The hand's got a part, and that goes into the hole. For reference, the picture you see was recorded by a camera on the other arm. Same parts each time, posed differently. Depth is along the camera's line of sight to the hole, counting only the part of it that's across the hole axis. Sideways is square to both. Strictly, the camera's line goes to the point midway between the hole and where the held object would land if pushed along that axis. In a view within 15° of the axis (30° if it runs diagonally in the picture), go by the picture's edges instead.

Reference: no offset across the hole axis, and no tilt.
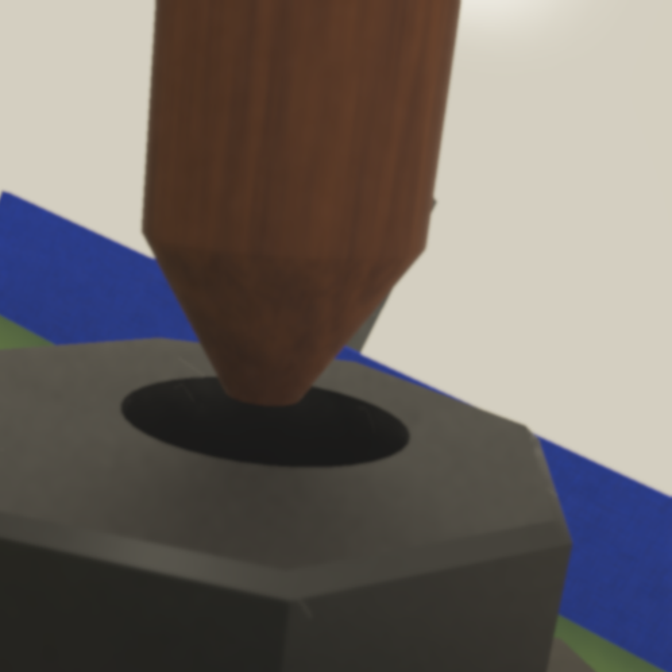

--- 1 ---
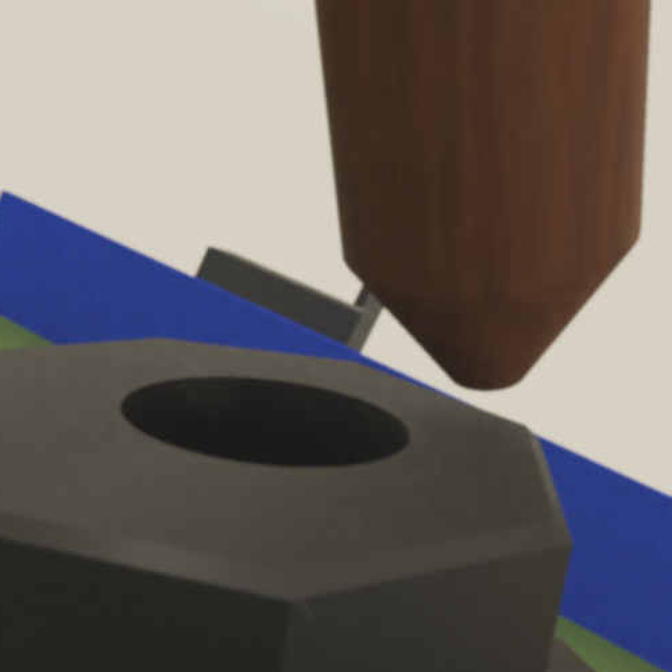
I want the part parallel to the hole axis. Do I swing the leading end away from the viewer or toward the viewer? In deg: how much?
16.9° toward

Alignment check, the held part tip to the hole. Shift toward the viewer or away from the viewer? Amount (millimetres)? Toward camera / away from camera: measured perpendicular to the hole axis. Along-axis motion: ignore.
13.9 mm toward

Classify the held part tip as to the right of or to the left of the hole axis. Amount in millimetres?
20.0 mm right

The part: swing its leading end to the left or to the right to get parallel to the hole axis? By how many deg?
10.7° left
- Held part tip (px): [486, 373]

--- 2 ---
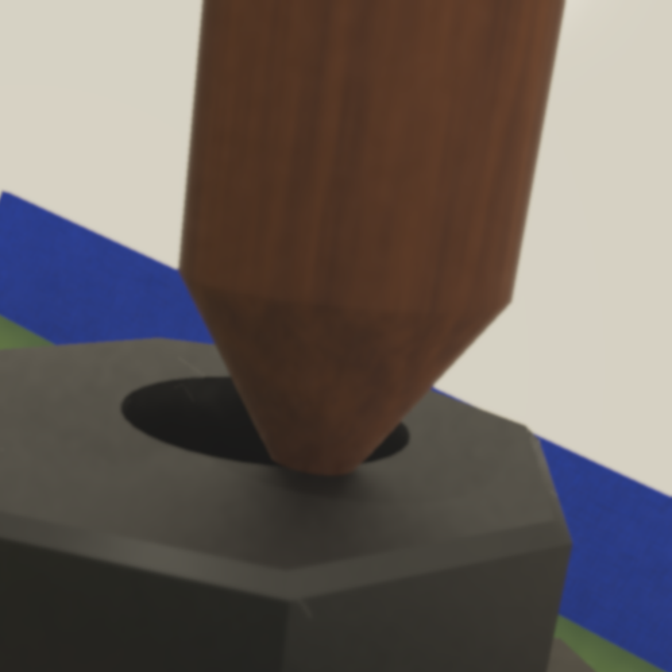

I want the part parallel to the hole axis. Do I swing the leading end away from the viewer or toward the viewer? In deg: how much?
1.5° away

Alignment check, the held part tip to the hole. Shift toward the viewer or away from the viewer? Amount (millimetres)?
11.1 mm away

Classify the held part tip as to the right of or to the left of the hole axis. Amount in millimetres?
4.9 mm right

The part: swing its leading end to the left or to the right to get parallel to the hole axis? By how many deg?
0.7° right
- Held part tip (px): [313, 459]

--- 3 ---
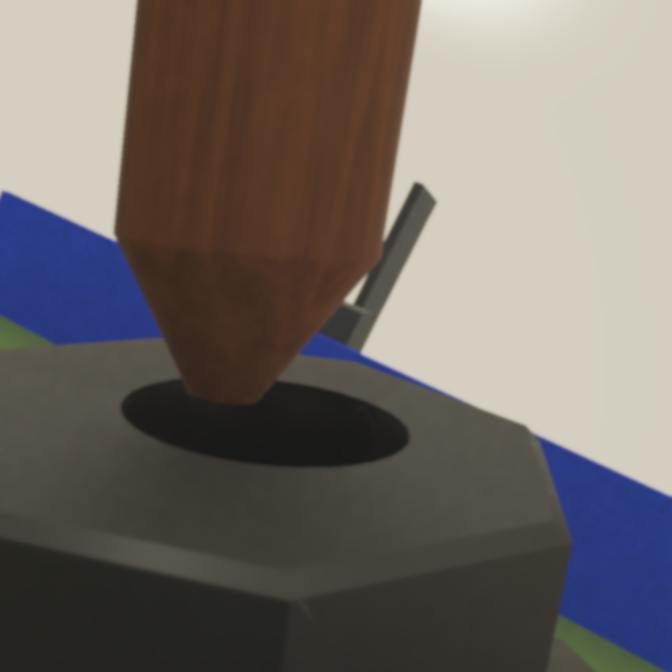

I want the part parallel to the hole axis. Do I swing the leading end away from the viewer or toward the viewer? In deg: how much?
3.6° away

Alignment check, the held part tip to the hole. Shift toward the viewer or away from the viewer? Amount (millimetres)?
2.7 mm toward

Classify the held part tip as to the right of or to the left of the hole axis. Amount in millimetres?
3.7 mm left

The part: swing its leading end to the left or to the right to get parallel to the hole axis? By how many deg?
2.2° right
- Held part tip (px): [223, 395]
